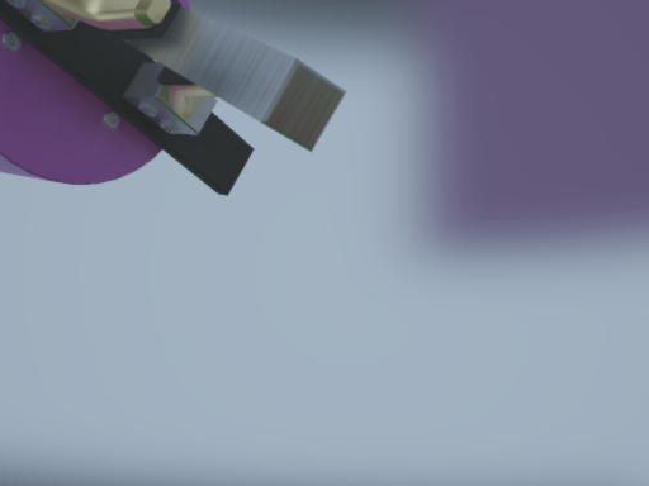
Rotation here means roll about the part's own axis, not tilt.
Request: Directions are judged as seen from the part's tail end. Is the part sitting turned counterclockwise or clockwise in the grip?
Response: Clockwise
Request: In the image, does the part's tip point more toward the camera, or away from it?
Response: Toward
